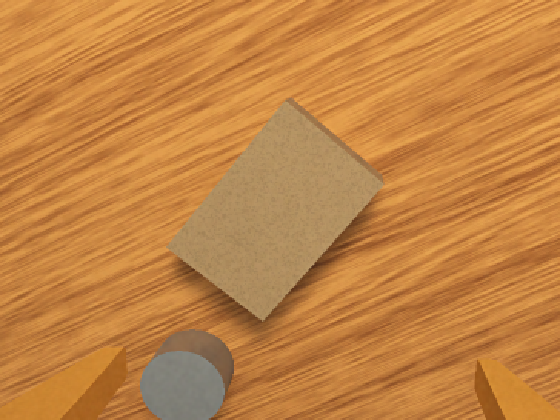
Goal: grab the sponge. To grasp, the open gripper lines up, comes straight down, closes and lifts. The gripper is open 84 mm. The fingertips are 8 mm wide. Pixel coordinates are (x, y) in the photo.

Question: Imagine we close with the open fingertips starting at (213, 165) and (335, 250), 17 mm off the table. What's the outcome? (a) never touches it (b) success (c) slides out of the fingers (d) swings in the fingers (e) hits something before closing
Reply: b
